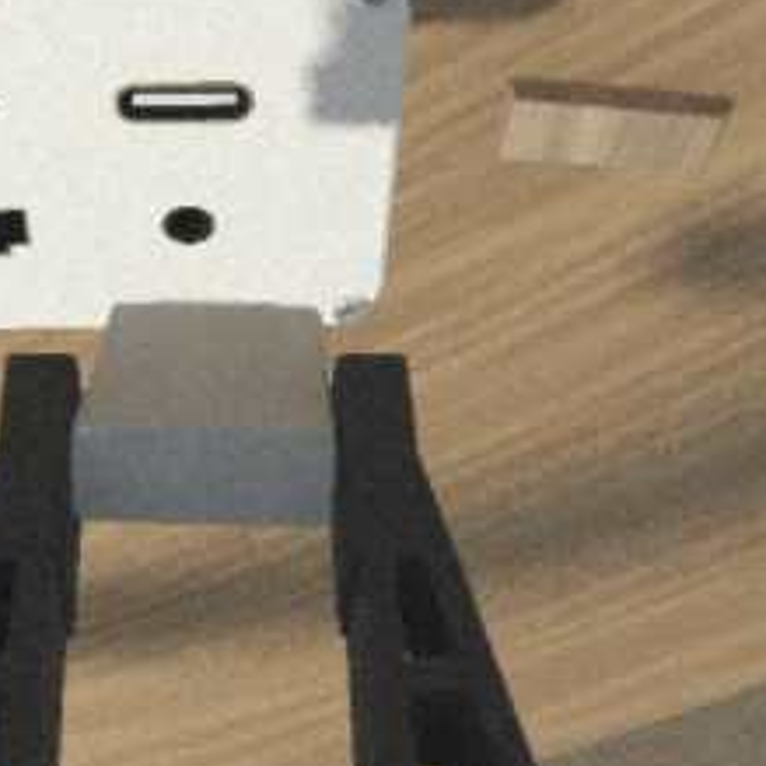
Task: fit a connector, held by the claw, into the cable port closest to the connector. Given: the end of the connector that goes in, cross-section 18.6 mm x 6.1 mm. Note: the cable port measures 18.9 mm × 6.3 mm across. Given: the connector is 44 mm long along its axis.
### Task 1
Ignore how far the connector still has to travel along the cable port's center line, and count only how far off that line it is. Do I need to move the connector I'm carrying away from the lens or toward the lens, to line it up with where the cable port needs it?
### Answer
I need to move it toward the lens.
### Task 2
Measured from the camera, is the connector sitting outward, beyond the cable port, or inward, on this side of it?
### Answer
Outward
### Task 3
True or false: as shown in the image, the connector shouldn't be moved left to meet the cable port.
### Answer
False
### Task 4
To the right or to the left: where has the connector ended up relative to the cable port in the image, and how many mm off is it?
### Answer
To the right, 4.6 mm
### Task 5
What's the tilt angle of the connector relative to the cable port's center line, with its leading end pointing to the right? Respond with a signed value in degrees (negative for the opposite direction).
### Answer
+2.5
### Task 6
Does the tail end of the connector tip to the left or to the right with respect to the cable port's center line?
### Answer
Left
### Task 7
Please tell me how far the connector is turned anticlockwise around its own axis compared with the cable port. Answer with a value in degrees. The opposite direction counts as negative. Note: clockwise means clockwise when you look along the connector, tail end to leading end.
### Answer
-1.0
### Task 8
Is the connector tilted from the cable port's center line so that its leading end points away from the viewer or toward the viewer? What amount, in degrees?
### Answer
28.6° away
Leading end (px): (217, 321)
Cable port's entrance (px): (184, 103)
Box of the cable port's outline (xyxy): [118, 85, 249, 120]
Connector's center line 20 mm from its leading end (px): (211, 382)
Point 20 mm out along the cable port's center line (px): (182, 198)
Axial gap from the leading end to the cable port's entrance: 38.8 mm
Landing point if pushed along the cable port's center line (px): (216, 121)
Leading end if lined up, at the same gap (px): (180, 303)
